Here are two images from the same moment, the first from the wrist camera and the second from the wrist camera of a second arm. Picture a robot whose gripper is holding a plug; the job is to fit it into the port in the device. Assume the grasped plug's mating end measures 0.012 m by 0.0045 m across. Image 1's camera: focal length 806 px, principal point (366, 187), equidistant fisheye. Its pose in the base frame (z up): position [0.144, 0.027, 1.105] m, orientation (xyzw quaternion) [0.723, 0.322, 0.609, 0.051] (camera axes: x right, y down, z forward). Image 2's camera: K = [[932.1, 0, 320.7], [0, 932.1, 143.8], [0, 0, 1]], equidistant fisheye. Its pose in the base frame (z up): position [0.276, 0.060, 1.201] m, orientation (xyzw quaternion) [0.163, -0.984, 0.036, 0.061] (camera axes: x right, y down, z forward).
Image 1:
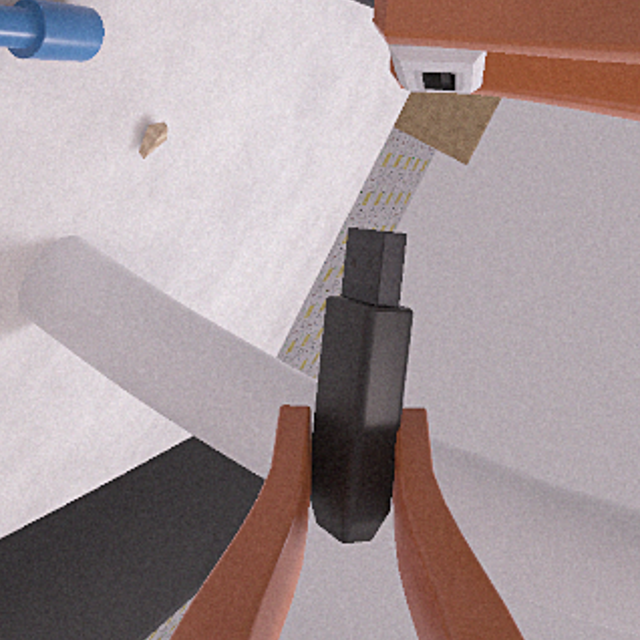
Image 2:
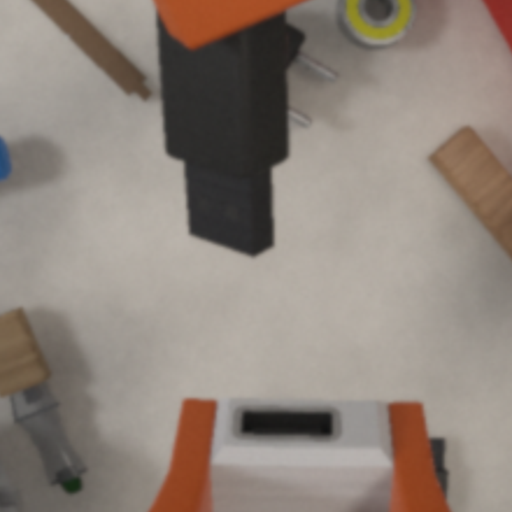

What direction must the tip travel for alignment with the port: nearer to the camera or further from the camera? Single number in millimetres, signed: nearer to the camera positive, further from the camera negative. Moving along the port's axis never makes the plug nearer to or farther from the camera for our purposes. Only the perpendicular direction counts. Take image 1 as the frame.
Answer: 8.4
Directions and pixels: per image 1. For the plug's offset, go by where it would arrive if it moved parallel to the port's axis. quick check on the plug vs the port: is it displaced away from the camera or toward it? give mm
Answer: away from the camera, 8.4 mm
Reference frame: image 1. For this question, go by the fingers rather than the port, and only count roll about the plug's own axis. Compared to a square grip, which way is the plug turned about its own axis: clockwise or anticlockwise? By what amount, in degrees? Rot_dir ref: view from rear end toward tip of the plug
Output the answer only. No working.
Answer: clockwise, 30°
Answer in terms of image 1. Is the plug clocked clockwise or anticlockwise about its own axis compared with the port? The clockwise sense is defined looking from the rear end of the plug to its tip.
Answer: clockwise
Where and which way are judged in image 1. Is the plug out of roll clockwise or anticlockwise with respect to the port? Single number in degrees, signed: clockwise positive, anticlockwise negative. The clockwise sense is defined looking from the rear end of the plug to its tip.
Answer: 37
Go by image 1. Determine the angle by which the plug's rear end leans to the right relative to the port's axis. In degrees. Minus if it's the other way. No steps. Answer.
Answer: -3
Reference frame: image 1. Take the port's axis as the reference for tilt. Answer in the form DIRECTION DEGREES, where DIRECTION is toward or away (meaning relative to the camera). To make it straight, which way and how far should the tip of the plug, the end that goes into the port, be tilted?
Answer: away 2
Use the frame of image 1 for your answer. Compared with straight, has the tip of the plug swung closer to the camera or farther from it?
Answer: closer
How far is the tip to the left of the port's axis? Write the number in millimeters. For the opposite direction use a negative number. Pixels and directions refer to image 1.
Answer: 9.1
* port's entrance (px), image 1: (439, 81)
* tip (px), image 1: (376, 230)
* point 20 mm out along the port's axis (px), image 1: (434, 207)
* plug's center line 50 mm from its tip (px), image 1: (345, 516)
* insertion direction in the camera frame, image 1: [0.05, -1.00, 0.09]
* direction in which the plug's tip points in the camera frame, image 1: [0.11, -0.99, 0.04]
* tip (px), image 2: (231, 241)
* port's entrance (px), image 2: (287, 423)
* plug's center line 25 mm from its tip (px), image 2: (221, 60)
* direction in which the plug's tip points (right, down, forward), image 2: [0.01, 0.94, 0.34]
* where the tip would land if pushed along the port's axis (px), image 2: (235, 379)
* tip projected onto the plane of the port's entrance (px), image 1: (383, 90)
